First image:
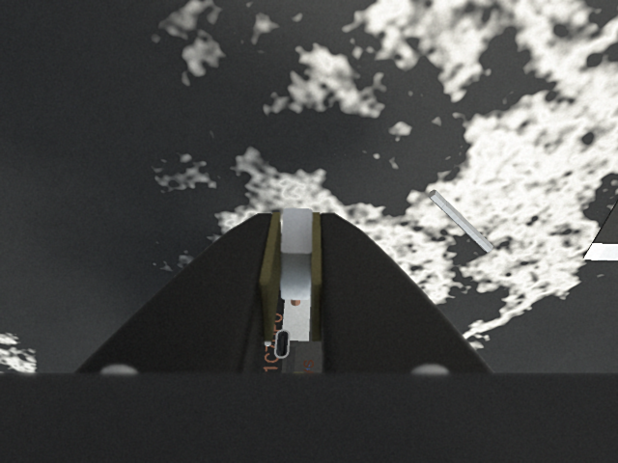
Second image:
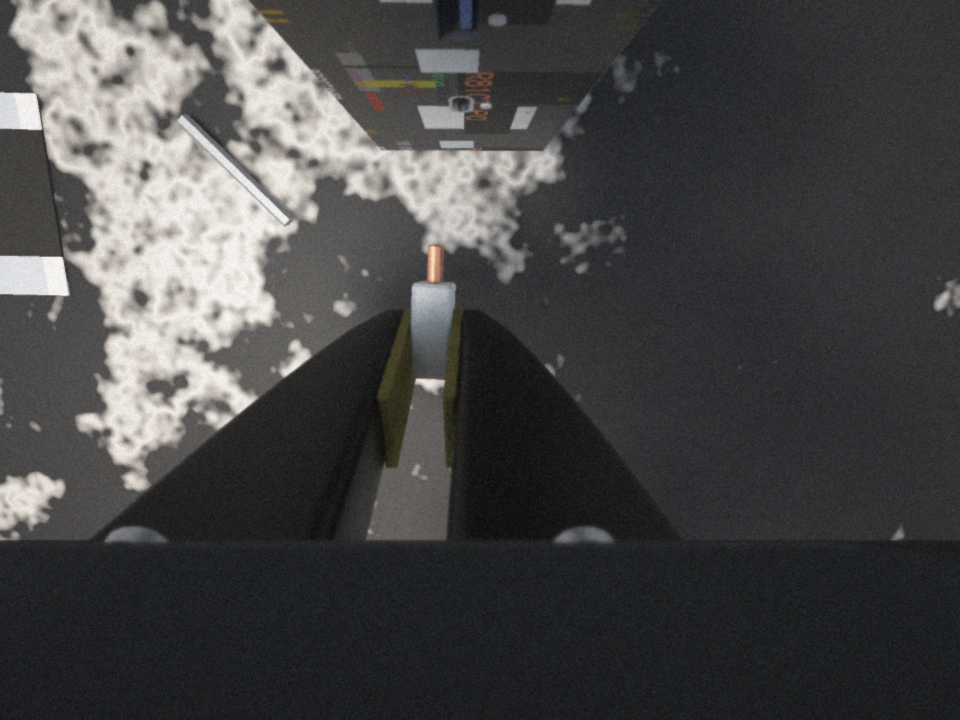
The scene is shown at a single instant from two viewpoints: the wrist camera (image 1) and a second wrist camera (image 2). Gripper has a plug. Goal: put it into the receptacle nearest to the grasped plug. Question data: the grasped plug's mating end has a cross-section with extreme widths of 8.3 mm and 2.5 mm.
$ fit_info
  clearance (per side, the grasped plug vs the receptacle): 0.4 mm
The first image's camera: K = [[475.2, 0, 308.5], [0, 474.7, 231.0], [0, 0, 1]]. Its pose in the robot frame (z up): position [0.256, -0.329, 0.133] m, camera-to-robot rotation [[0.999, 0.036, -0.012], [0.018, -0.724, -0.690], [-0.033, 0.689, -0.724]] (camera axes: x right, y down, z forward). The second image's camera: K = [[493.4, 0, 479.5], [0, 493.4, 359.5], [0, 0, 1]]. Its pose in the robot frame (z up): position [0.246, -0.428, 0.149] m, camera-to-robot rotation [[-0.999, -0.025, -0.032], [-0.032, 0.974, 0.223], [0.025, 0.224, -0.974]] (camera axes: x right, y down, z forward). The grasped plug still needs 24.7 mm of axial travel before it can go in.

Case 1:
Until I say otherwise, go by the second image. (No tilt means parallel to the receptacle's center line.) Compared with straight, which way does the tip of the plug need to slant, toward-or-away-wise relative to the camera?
Toward the camera
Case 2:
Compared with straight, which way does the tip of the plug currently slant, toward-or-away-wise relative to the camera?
Away from the camera
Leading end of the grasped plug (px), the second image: (436, 245)
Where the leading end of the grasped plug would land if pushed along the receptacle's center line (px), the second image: (433, 103)
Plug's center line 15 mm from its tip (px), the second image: (434, 324)
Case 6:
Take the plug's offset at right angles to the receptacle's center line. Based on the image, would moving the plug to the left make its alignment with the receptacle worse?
Yes
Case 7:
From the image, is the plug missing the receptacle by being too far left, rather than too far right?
Yes
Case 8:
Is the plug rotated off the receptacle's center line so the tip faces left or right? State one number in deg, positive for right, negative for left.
3
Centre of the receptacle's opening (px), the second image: (461, 104)
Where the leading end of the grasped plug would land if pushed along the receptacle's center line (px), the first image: (298, 345)
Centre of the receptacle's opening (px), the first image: (282, 343)
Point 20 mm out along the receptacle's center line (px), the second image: (462, 220)
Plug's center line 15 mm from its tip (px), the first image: (296, 256)
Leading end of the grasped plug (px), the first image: (295, 293)
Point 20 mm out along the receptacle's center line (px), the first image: (278, 302)
